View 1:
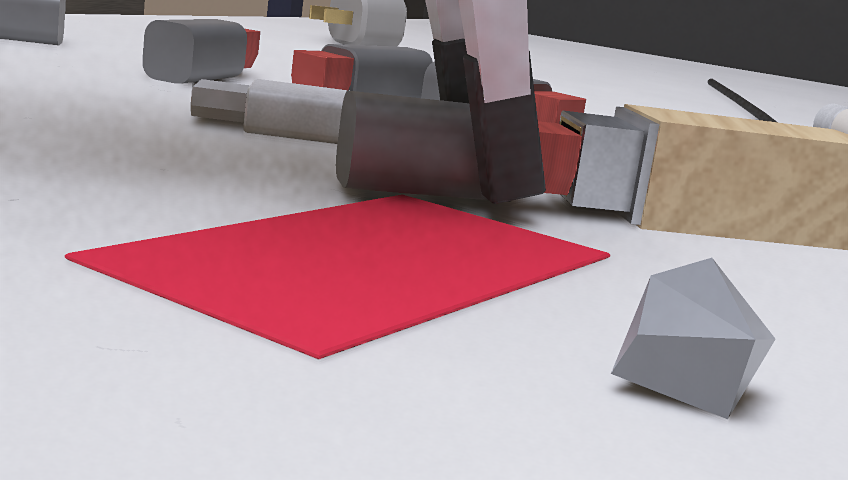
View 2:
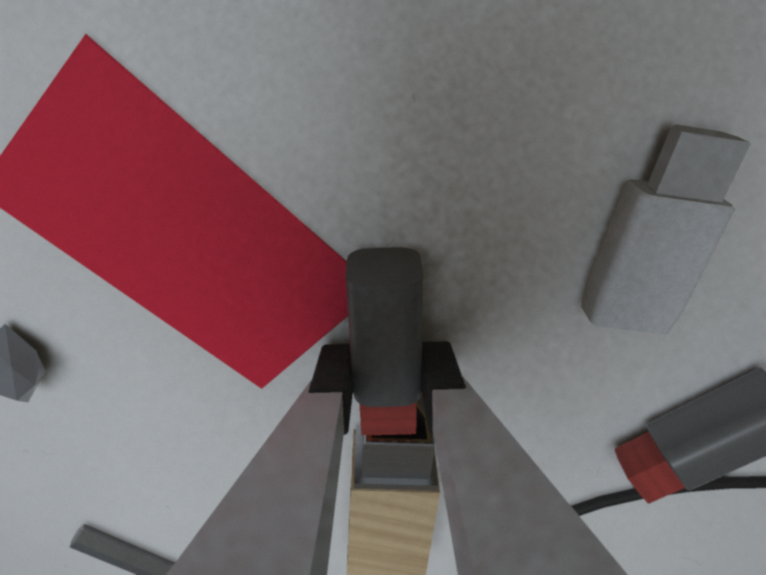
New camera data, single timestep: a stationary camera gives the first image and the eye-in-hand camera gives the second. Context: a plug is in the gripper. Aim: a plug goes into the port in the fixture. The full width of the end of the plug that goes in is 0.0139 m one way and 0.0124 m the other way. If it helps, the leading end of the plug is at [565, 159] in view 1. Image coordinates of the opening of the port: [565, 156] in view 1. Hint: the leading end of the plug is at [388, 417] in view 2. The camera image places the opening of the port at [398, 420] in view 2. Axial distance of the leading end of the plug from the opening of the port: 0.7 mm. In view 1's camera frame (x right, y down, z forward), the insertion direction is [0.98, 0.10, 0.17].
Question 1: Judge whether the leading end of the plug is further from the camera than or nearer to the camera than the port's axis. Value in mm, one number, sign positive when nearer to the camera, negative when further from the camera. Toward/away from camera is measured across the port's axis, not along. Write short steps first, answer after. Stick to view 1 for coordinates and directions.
View 1: tip at [565, 159], port at [565, 156]
View 2: tip at [388, 417], port at [398, 420]
Let g be the gap along the axis, d the offset away from view 1's camera, and s the offset downward in view 1
s ≈ 0.7 mm
In view 1 it looks -0.1 mm out along the axis: 0.96 g + 0.28 d = -0.1
In view 2 it looks -2.8 mm across the axis (right is positive): 0.96 d - 0.28 s = -2.8
Solving: g = 0.7 mm, d = -2.7 mm
Answer: 2.7
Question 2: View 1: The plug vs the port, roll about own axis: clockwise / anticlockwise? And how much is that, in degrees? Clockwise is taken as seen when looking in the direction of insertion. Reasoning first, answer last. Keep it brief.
Across its tip, its midline runs from [560, 189] to [570, 129]
Matched to the port, that would run from [560, 189] to [570, 129]
So it's rolled about 0°
Answer: 0°
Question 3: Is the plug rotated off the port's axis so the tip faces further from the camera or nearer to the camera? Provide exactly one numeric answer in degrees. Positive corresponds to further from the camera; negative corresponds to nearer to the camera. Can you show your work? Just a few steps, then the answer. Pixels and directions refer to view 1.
Tip at [565, 159]
30 mm back along its center line: [423, 146]
If it were straight, that would be at [420, 143]
The difference has a component of 2.1 px nearer to the camera
At about 0.8 px/mm, that's 2.1 / 0.8 = 2.6 mm
Its rear end leans asin(2.6 / 30) = 5° that way, so its tip points further from the camera
Answer: 5
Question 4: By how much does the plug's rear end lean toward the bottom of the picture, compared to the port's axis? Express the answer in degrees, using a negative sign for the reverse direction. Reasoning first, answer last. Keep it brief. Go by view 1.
Tip at [565, 159]
30 mm back along its center line: [423, 146]
If it were straight, that would be at [420, 143]
The difference has a component of 2.3 px toward the bottom of the picture
At about 5.07 px/mm, that's 2.3 / 5.07 = 0.5 mm
Its rear end leans asin(0.5 / 30) = 1° that way, so its tip points toward the top of the picture
Answer: 1
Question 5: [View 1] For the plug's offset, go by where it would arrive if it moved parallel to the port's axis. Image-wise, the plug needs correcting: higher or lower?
Higher
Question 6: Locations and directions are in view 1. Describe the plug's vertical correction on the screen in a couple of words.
Move it up
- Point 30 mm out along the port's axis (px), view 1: [422, 140]
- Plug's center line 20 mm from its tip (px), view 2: [386, 357]
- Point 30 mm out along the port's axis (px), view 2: [408, 327]
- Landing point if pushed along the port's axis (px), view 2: [387, 419]
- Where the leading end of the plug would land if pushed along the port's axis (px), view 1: [568, 160]
